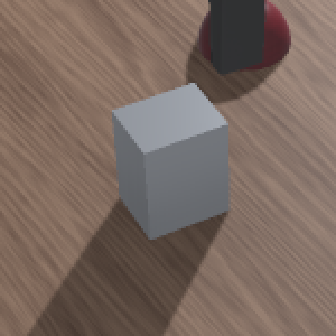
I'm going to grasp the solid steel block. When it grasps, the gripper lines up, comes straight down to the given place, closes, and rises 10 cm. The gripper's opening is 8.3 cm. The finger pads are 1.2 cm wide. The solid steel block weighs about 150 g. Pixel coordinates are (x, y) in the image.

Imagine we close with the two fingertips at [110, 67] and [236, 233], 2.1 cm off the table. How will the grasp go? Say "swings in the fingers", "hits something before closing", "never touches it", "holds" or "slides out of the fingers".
holds
